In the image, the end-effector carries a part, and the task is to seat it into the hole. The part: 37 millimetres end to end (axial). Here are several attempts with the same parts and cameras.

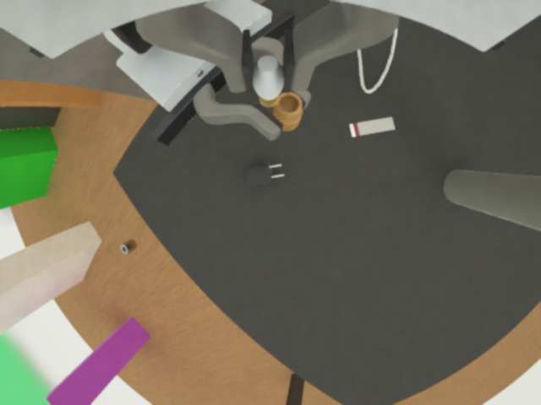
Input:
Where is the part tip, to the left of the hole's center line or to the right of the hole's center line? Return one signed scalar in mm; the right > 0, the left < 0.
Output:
-10.5
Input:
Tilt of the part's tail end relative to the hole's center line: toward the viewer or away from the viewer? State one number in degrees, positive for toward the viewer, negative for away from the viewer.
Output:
3
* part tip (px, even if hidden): (269, 99)
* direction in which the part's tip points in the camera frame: [0.01, -0.08, 1.00]

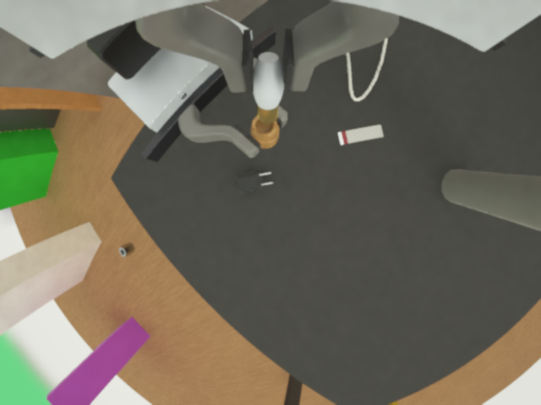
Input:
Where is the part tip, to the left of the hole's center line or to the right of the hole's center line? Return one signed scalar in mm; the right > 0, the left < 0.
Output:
1.9
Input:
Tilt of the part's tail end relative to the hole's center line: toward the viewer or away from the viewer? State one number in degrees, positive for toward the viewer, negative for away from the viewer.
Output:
-19
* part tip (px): (267, 117)
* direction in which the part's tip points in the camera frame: [-0.02, 0.30, 0.95]

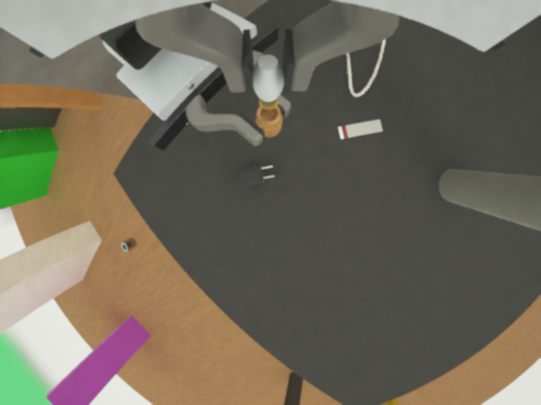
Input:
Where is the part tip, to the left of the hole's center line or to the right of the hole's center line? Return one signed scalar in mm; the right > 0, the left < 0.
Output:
0.0
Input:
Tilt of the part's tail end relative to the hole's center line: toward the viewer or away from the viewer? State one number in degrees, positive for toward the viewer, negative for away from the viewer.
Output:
0
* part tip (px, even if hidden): (268, 102)
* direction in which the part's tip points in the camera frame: [0.00, -0.02, 1.00]

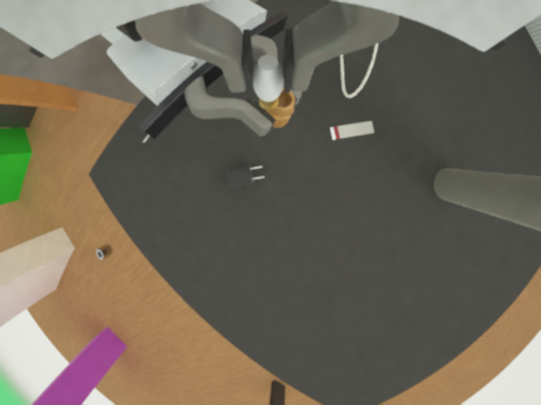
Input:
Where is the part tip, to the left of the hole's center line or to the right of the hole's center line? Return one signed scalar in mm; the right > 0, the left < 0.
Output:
-6.2
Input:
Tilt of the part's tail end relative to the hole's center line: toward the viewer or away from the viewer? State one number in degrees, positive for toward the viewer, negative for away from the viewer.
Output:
4
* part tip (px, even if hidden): (268, 102)
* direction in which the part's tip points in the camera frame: [0.00, -0.02, 1.00]
